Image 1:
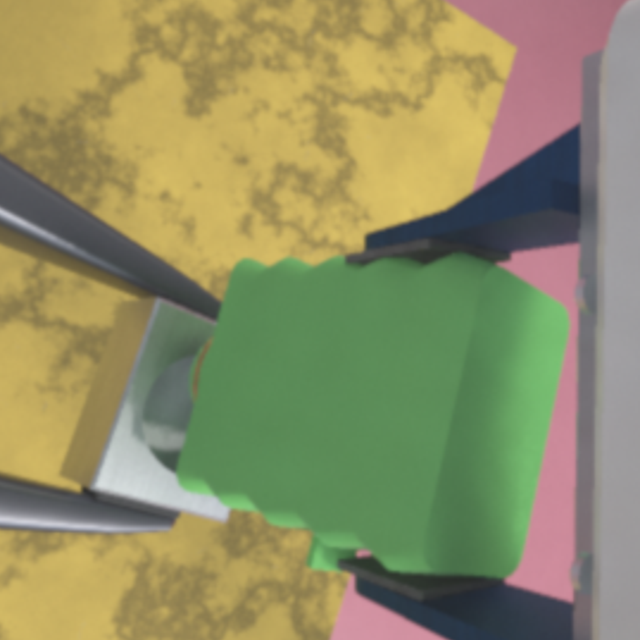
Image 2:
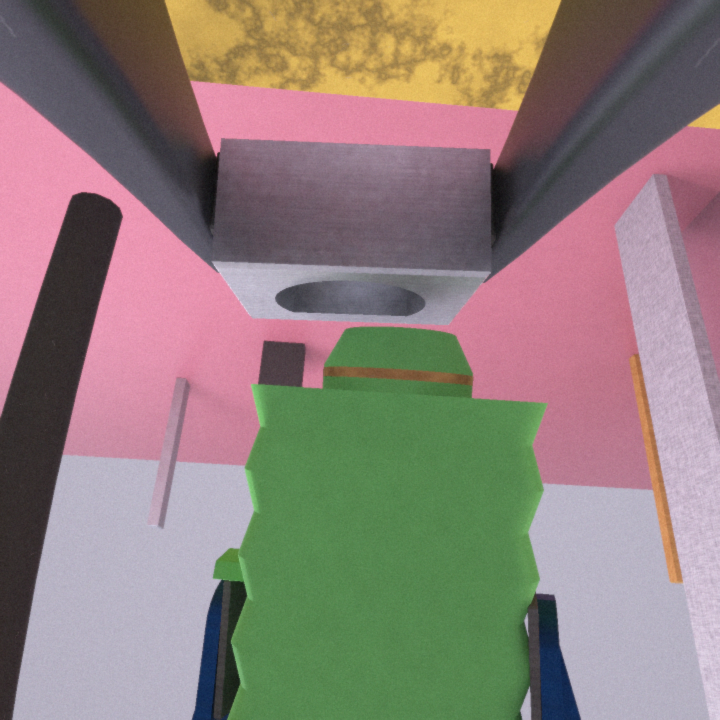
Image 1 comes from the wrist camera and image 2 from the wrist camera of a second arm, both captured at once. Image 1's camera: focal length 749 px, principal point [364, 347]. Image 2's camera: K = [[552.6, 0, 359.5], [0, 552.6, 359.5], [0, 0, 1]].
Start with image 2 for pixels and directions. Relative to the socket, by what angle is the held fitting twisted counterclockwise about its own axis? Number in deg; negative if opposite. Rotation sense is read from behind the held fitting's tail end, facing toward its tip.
4
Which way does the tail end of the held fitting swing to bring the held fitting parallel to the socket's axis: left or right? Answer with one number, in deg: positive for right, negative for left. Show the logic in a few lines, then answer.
Tip at [400, 333]
50 mm back along its center line: [383, 599]
If it were straight, that would be at [394, 609]
The difference has a component of 10.0 px left
At about 5.49 px/mm, that's 10.0 / 5.49 = 1.8 mm
Its tail end leans asin(1.8 / 50) = 2° that way, so its tip points right
=> 2
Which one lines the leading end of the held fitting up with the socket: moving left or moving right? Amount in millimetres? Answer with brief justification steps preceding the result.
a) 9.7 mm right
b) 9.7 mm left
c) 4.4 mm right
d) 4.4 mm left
Tip at [400, 333], socket at [350, 303]
Gap along the axis ≈ 5.3 mm
Pushed straight in, it lands at [400, 307]
Its miss has a component of 50.1 px right
Scale that way ≈ 5.19 px/mm
Offset = 50.1 / 5.19 = 9.7 mm
=> b
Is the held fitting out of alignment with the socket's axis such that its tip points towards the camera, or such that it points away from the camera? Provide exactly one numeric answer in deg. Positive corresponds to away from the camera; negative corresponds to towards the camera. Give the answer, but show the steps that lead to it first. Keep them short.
If it were straight, the held fitting would be seen about 78° from end-on
It's seen about 84° from end-on
Its tail end leans 84 - 78 = 6° away from the camera, so its tip points towards the camera
=> -6
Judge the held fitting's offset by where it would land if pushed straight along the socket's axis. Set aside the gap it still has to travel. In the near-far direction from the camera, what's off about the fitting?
It's too far from the camera.
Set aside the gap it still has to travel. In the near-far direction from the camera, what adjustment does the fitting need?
Move it nearer the camera.
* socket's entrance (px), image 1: [201, 416]
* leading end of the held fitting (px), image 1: [229, 379]
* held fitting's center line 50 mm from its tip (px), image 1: [383, 405]
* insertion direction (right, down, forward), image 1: [-0.64, 0.00, 0.77]
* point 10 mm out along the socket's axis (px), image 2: [348, 355]
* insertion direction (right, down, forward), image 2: [0.03, -0.99, 0.17]
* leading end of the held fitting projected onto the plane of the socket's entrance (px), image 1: [218, 378]
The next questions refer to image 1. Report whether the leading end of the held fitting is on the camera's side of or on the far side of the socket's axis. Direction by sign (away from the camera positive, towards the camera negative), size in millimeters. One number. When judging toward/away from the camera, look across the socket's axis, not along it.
3.1
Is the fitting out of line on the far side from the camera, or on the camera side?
On the far side from the camera, 3.1 mm.
